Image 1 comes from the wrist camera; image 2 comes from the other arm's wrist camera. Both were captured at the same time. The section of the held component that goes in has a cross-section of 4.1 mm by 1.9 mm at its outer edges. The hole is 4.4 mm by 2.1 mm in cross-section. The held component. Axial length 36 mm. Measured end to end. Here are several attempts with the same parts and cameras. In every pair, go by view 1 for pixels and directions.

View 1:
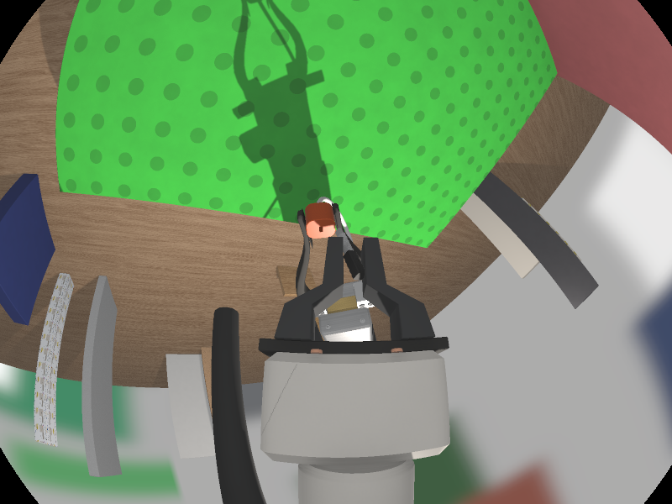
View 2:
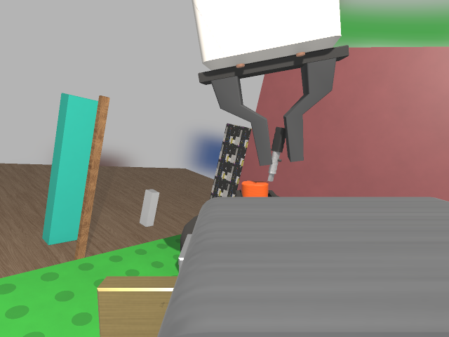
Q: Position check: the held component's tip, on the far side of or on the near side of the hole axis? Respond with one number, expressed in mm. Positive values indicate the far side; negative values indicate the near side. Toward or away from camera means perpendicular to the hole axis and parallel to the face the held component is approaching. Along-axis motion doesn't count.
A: +1
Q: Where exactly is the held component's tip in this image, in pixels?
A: (338, 230)
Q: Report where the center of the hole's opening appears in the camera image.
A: (321, 229)
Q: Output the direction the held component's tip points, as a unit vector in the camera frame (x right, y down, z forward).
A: [-0.33, -0.73, 0.60]

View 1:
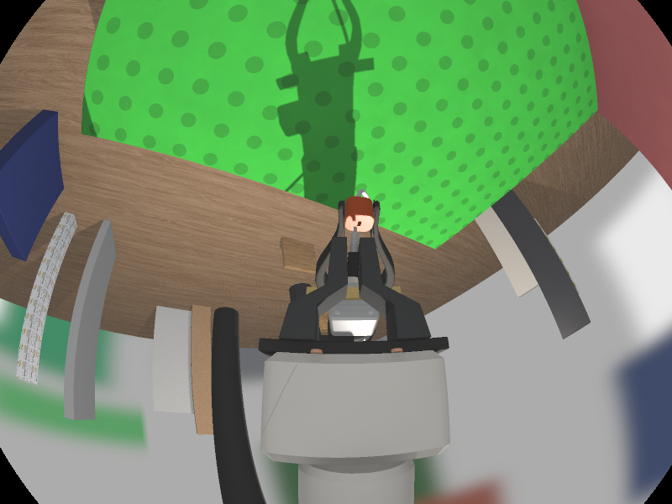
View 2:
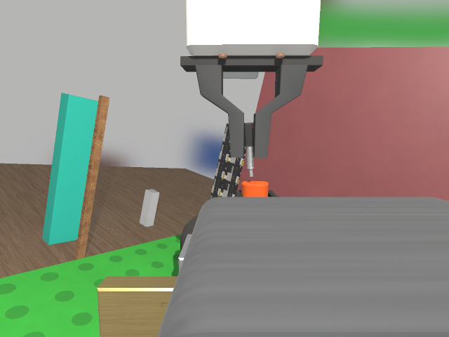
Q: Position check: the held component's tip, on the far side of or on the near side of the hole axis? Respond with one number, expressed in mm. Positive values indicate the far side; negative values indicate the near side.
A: 0
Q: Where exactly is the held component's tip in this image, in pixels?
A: (355, 228)
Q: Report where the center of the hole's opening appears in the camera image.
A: (359, 223)
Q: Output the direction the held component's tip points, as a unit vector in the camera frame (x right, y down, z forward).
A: [0.08, -0.81, 0.59]

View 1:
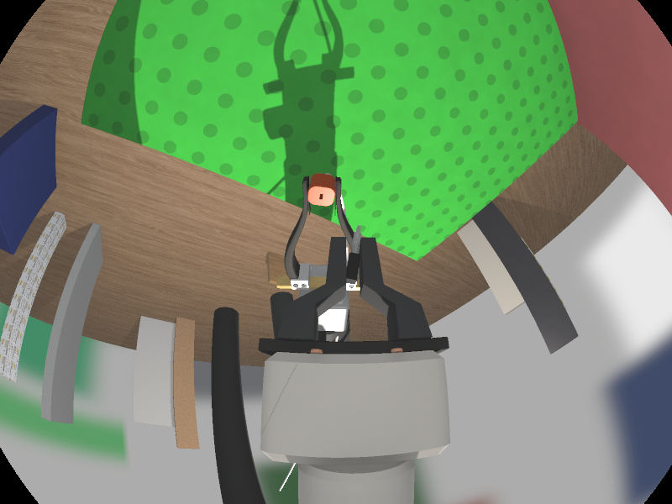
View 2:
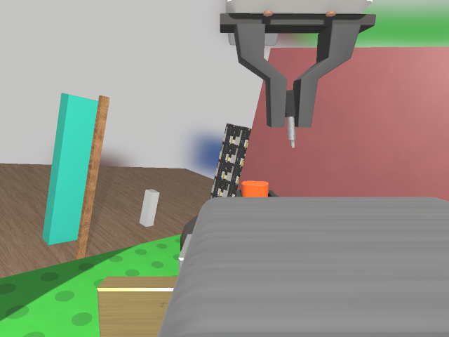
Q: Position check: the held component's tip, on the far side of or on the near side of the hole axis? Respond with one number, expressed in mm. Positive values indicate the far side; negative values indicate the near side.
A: +5
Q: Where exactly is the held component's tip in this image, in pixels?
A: (358, 227)
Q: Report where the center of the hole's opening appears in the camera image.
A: (321, 196)
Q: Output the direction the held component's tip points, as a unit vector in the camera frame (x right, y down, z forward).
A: [0.16, -0.85, 0.50]

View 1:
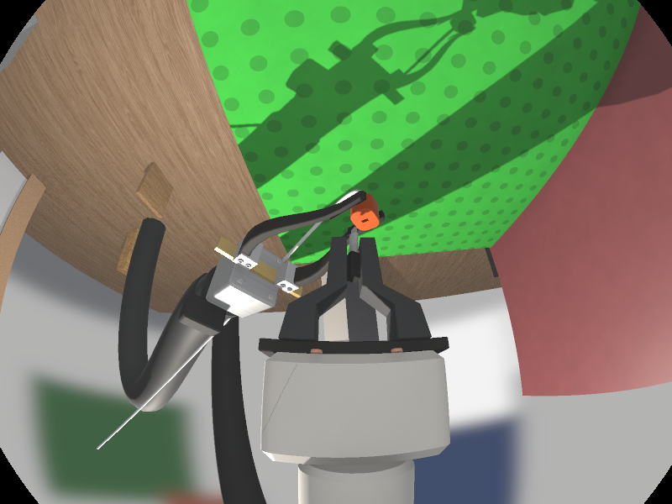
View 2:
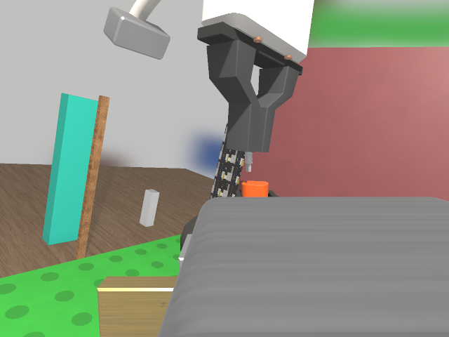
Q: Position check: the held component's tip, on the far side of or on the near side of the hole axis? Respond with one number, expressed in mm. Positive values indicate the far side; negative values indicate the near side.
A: -1
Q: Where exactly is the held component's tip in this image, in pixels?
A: (354, 229)
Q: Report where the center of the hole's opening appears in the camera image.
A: (365, 220)
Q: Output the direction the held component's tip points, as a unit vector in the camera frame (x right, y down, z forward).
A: [0.05, -0.79, 0.61]
